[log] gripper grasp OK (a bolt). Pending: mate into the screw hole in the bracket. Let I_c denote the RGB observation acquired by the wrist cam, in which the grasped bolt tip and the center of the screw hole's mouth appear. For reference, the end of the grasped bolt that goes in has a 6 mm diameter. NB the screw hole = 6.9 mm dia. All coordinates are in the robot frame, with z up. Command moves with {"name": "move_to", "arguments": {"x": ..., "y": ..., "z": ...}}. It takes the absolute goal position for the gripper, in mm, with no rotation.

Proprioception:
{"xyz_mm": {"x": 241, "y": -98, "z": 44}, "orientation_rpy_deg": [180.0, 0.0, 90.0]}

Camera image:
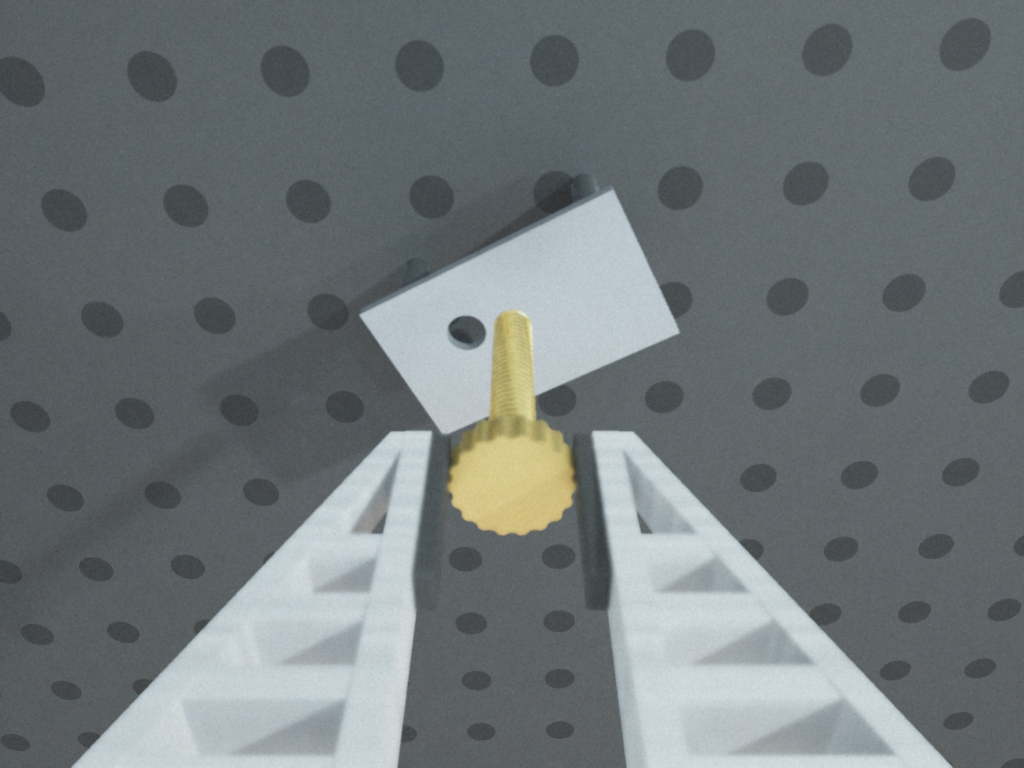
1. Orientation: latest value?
[180.0, 0.0, 90.0]

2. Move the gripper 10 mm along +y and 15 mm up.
{"name": "move_to", "arguments": {"x": 241, "y": -88, "z": 59}}

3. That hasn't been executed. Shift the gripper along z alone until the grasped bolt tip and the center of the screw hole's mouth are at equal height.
{"name": "move_to", "arguments": {"x": 241, "y": -98, "z": 30}}
